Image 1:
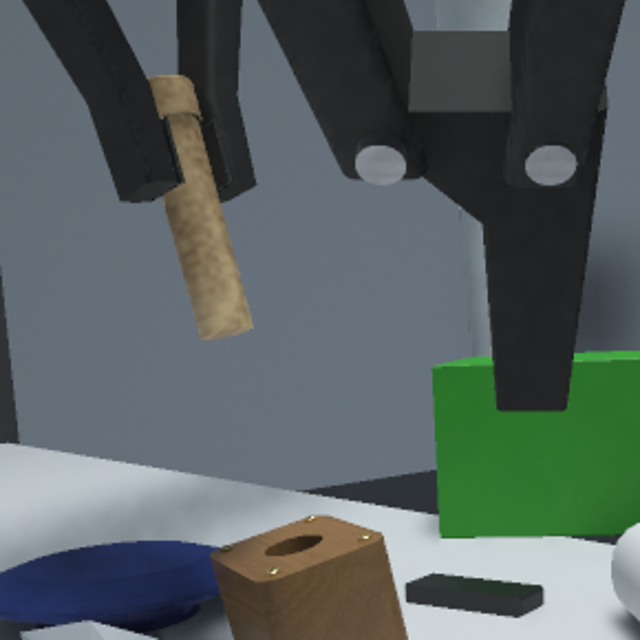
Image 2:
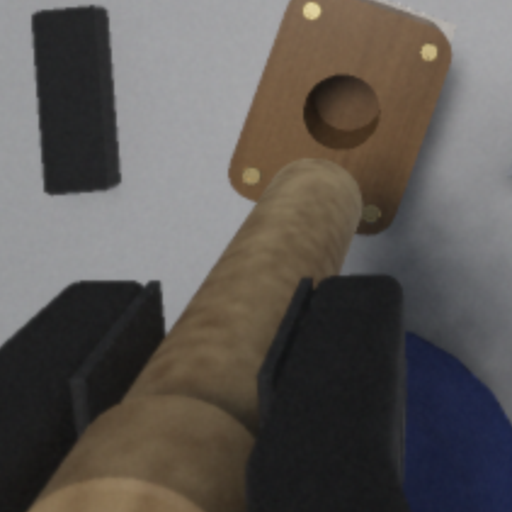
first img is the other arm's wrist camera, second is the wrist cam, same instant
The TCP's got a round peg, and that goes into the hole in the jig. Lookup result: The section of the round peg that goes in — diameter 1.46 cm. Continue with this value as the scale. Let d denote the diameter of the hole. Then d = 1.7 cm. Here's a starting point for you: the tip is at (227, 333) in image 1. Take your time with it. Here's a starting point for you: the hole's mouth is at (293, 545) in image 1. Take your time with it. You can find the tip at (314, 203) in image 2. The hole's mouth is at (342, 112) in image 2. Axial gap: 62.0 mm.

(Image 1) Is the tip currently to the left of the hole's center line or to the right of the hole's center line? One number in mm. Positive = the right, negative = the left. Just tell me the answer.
-2
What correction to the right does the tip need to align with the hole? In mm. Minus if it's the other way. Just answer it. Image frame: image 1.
2
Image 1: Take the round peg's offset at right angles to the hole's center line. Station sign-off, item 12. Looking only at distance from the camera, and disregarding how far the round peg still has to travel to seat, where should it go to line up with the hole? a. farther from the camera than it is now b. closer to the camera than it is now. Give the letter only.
b
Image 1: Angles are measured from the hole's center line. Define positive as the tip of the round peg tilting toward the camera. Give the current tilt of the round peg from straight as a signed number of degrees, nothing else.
10
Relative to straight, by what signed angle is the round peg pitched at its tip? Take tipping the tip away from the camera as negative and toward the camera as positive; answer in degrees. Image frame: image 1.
+10°
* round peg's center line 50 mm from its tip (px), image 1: (178, 152)
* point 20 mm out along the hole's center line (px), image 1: (275, 478)
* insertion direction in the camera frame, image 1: [0.21, 0.95, 0.24]
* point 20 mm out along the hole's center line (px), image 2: (335, 128)
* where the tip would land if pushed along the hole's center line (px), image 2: (342, 129)
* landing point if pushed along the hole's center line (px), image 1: (284, 544)
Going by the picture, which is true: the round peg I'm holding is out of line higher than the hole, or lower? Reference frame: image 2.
lower
